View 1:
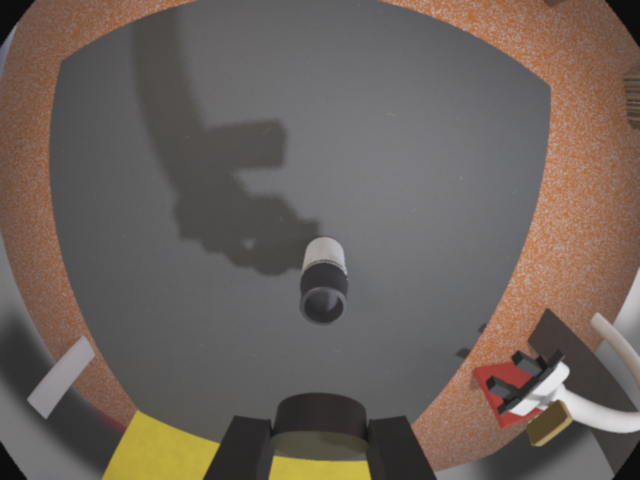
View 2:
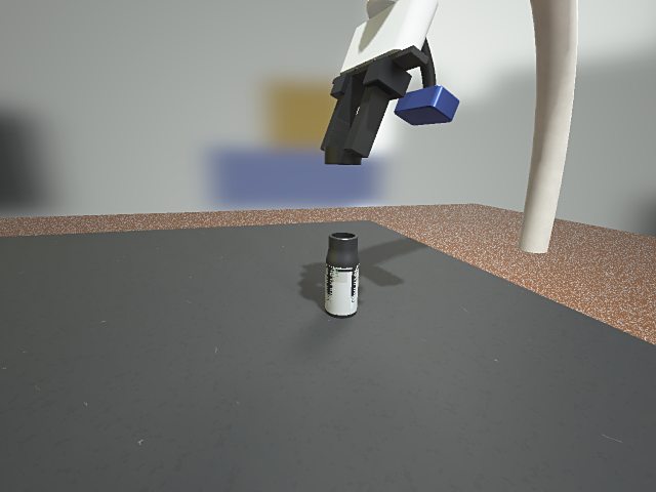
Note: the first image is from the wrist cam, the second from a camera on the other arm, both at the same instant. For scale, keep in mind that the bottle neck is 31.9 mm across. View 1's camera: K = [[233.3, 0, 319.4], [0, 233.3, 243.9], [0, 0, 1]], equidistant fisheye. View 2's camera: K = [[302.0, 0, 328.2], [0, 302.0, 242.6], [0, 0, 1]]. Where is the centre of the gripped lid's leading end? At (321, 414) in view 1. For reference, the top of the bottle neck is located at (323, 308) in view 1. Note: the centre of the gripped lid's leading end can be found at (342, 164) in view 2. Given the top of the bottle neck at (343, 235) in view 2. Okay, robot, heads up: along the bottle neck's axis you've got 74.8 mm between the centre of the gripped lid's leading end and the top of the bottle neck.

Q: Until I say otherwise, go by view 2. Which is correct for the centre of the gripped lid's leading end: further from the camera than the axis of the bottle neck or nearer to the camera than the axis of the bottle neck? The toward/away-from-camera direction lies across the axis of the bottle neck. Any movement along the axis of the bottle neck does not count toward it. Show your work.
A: View 2: leading end at (342, 164), bottle neck at (343, 235)
View 1: leading end at (321, 414), bottle neck at (323, 308)
Let g be the gap along the axis, d the offset away from view 2's camera, and s the offset to the right in view 2
s ≈ -2.9 mm
In view 2 it looks 72.2 mm out along the axis: 0.97 g + 0.24 d = 72.2
In view 1 it looks 0.0 mm across the axis (right is positive): -0.87 d + 0.49 s = 0.0
Solving: g = 74.8 mm, d = -1.6 mm
Final answer: Nearer

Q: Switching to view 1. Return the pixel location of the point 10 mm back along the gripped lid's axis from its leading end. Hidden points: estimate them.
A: (320, 434)

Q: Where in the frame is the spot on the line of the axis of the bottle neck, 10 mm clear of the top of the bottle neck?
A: (323, 317)

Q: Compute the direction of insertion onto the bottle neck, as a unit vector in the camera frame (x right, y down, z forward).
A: [0.02, -0.36, 0.93]

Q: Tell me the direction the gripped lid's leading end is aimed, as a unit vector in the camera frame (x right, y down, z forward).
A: [0.06, -0.35, 0.94]

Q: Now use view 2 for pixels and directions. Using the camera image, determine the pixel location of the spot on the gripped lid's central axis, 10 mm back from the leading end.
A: (343, 154)

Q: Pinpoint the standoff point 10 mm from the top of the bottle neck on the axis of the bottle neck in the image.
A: (343, 226)

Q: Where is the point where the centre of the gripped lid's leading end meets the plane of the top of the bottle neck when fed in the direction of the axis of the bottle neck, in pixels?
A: (340, 235)

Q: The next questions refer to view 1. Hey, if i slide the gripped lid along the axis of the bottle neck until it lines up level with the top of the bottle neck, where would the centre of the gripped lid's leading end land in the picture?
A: (323, 312)
